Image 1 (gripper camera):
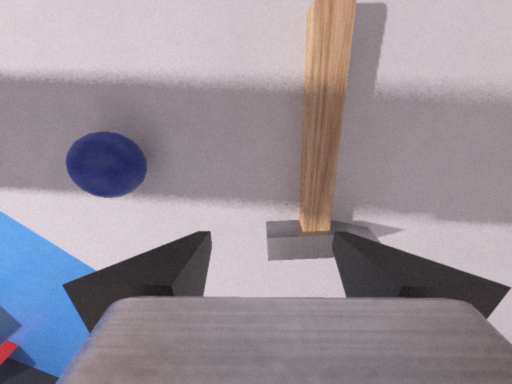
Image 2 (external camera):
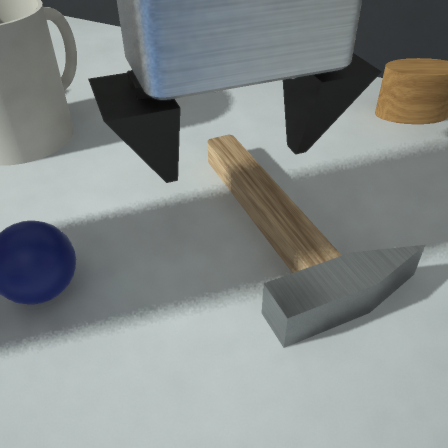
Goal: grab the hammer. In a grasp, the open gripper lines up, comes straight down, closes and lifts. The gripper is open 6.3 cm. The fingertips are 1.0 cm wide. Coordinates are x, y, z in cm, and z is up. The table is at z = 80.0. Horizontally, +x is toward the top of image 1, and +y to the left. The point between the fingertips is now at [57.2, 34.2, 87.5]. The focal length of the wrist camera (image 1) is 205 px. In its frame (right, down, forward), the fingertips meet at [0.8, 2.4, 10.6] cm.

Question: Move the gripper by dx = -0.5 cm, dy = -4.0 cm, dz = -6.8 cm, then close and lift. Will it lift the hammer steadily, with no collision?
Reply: Yes

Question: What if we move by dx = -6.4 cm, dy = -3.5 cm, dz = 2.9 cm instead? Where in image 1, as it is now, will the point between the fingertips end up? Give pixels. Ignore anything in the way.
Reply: [338, 373]

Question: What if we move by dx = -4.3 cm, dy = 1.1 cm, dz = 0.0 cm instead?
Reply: [251, 295]

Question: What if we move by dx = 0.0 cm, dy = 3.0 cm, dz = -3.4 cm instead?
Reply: [224, 206]

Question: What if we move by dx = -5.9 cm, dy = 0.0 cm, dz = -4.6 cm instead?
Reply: [266, 260]

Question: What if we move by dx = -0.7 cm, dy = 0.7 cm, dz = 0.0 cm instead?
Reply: [259, 249]

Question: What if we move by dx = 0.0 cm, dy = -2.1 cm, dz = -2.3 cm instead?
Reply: [304, 214]

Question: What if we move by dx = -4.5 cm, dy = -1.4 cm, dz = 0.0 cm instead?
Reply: [292, 298]
